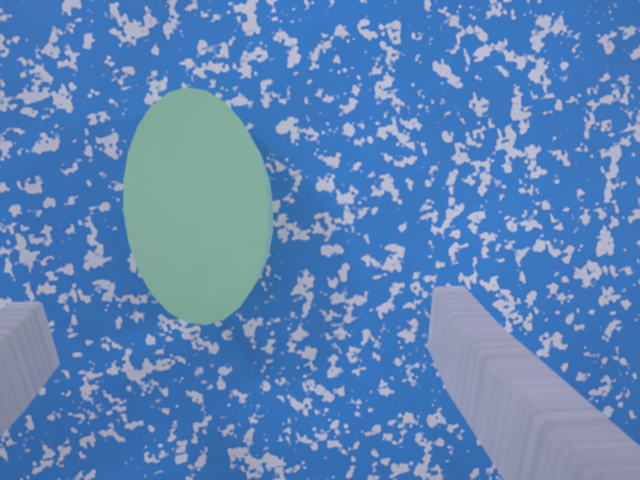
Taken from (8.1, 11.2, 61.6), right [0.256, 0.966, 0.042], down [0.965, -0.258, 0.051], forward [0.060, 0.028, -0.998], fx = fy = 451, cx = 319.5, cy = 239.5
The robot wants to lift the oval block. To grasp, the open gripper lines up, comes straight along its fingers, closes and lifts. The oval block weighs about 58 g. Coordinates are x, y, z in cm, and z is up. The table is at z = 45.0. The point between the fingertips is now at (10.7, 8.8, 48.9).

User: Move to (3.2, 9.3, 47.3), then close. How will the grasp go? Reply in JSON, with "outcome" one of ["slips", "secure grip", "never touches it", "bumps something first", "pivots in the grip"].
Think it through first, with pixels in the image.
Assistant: Open fingertips: (23, 79) and (371, 73)
Their height above the table: 2.3 cm
Way in: clear.
The fingers overlap it by 0.7 cm from their tips.
They meet a corner or a slope.
That's too steep for friction to hold.
Answer: {"outcome": "slips"}
